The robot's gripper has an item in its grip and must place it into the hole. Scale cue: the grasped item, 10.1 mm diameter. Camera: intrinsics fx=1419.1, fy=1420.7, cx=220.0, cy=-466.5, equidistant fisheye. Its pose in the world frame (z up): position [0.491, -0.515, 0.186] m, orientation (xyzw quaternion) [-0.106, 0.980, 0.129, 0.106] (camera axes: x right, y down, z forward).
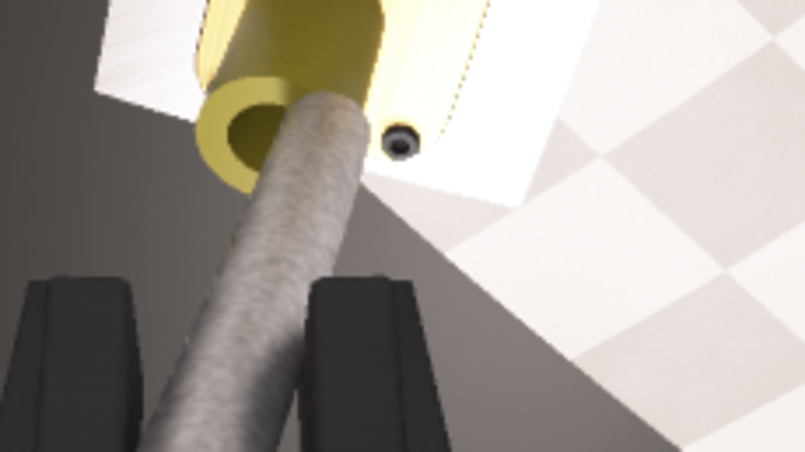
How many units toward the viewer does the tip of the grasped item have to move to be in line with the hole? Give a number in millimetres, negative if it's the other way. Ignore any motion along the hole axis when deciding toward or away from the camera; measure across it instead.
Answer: -4.3
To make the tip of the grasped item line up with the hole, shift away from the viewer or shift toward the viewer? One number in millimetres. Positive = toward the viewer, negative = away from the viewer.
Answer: -4.3
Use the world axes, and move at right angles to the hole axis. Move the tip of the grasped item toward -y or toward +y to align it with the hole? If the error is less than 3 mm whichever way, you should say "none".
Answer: +y
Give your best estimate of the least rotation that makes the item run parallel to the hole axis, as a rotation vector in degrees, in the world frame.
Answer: [-9, -1, 0]
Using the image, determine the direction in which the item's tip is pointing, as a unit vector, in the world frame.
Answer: [-0.03, 0.15, -0.99]
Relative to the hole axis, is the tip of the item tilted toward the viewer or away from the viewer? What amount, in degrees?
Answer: away, 9°
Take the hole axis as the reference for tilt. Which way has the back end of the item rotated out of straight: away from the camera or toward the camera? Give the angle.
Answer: Toward the camera, 9°
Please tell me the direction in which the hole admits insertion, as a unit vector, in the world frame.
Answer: [0.00, 0.00, -1.00]
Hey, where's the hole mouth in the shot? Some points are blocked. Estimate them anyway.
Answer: (273, 141)
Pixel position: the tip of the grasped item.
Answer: (326, 131)
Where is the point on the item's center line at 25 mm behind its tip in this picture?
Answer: (283, 250)
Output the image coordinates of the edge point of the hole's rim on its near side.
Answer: (284, 106)
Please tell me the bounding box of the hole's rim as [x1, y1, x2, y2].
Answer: [227, 103, 319, 177]
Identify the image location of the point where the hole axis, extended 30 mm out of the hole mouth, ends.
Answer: (209, 320)
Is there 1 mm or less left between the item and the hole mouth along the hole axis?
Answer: yes
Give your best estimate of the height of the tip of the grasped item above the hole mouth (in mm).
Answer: 0.9 mm
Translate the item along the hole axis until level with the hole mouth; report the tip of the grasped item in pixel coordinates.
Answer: (327, 126)
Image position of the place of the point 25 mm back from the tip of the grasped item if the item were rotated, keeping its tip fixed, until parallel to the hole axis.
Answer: (281, 280)
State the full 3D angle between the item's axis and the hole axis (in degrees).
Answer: 9°
